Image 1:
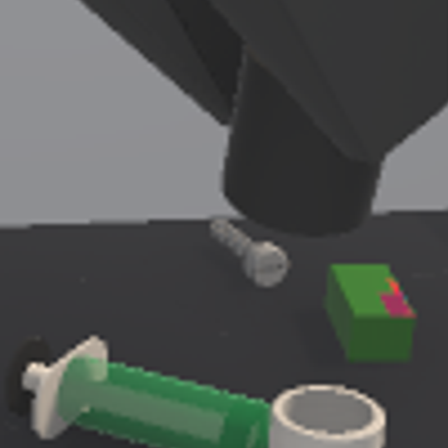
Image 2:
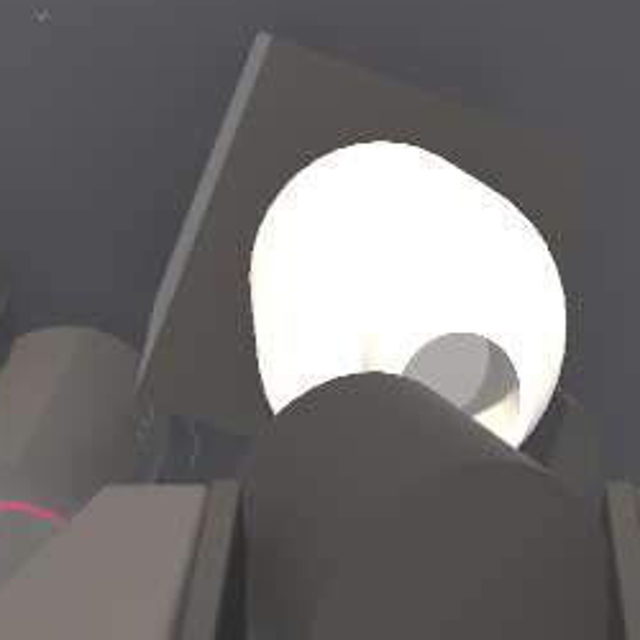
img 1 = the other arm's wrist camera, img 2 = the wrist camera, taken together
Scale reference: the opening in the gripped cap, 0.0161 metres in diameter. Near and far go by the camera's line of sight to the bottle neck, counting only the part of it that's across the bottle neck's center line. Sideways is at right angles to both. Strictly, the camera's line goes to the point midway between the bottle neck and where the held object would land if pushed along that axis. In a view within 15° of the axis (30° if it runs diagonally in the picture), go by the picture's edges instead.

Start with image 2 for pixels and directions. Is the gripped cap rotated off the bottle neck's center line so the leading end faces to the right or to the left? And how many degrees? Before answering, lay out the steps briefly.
Leading end at [355, 516]
10 mm back along its center line: [408, 573]
If it were straight, that would be at [373, 579]
The difference has a component of 33.9 px to the right
At about 16.59 px/mm, that's 33.9 / 16.59 = 2.0 mm
Its rear end leans asin(2.0 / 10) = 12° that way, so its leading end points to the left
So: left, 12°

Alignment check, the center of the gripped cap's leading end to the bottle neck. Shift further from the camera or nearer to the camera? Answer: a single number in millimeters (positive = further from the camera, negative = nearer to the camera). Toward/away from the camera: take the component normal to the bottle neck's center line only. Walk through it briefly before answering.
Image 2: leading end at [355, 516], bottle neck at [458, 398]
Image 1: leading end at [295, 195], bottle neck at [328, 411]
Let g be the gap along the axis, d the offset away from image 2's camera, and s the offset to the right in image 2
s ≈ -11.1 mm
In image 2 it looks 2.1 mm out along the axis: 0.34 g + 0.93 d + 0.13 s = 2.1
In image 1 it looks 27.1 mm out along the axis: 0.88 g - 0.4 d - 0.24 s = 27.1
Solving: g = 25.3 mm, d = -5.4 mm
So: 5.4

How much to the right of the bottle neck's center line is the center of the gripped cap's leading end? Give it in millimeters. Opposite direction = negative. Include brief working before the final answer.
Leading end at [355, 516], bottle neck at [458, 398]
Gap along the axis ≈ 25.2 mm
Pushed straight on, it lands at [325, 405]
Its miss has a component of 124.7 px to the left
Scale that way ≈ 11.19 px/mm
Offset = 124.7 / 11.19 = 11.1 mm
So: -11.1

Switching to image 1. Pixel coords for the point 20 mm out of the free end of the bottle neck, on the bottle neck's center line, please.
[341, 268]

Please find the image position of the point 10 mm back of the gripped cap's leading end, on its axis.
[310, 127]

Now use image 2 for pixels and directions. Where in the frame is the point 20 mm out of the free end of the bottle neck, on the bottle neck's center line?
[508, 478]

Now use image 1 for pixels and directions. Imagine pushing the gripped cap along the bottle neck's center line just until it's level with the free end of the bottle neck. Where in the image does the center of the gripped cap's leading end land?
[282, 370]
